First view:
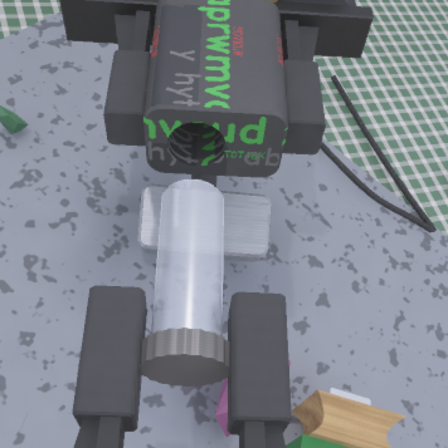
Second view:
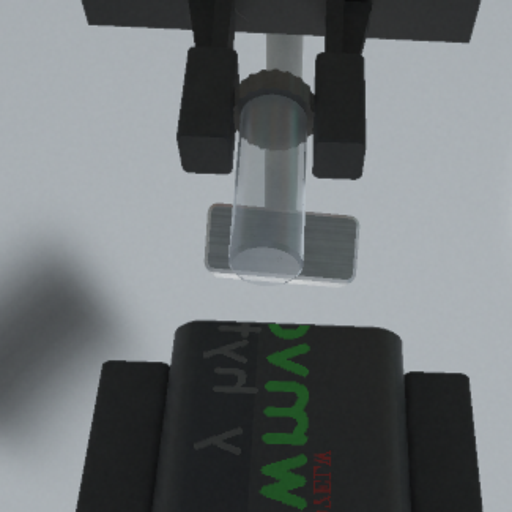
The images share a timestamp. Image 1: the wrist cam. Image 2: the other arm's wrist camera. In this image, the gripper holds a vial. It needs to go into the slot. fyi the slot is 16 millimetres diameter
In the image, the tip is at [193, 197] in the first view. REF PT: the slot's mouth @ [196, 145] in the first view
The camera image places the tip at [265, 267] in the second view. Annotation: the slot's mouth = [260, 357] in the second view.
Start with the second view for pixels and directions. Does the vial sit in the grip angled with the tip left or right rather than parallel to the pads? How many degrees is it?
0 deg

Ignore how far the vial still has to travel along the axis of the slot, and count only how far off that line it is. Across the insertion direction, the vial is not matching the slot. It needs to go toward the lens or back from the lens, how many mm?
Toward the lens, 5.9 mm.

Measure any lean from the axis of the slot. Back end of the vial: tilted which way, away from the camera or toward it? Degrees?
Toward the camera, 3°

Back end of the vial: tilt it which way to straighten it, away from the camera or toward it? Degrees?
Away from the camera, 3°
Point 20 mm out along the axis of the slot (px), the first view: [194, 201]
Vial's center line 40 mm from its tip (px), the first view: [186, 349]
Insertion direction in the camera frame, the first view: [0.01, -0.86, 0.51]
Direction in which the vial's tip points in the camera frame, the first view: [0.01, -0.88, 0.47]
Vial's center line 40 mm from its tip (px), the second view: [274, 118]
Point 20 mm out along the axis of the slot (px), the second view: [265, 265]
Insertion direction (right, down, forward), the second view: [-0.01, 0.88, -0.47]
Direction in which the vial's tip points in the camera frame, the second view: [-0.01, 0.90, -0.43]
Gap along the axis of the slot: 24.0 mm
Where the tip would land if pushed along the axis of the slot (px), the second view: [259, 373]
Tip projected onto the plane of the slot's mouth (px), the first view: [196, 128]

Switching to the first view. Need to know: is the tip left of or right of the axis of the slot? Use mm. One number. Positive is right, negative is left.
-0.3
